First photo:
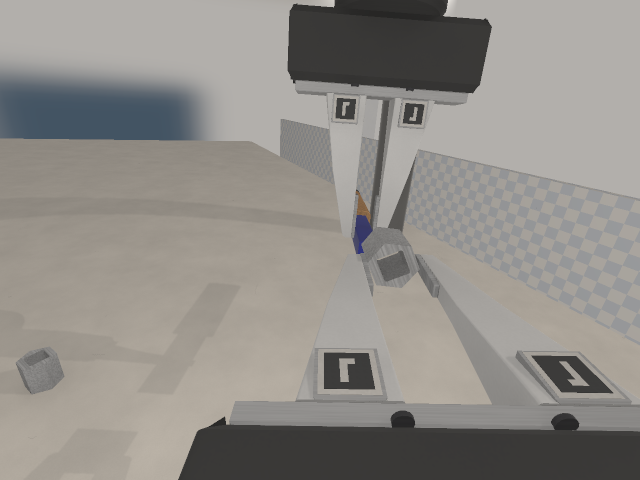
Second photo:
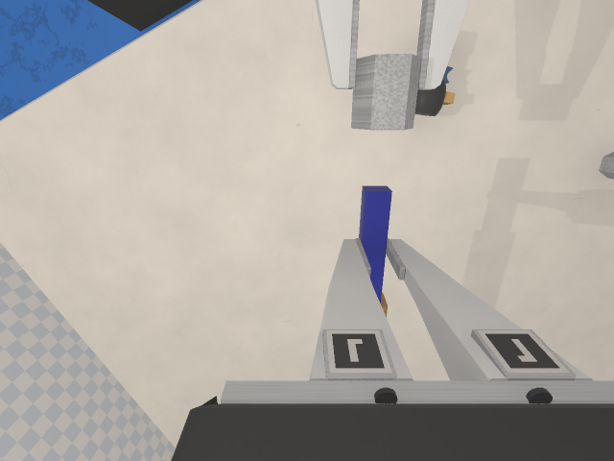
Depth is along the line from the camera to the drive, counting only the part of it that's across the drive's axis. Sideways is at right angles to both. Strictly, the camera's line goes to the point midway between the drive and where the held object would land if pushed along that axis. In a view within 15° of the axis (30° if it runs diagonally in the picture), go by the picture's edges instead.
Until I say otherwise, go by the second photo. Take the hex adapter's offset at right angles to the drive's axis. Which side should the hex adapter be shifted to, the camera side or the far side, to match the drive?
The far side, 15 mm.

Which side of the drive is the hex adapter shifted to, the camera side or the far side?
The camera side, 15 mm.
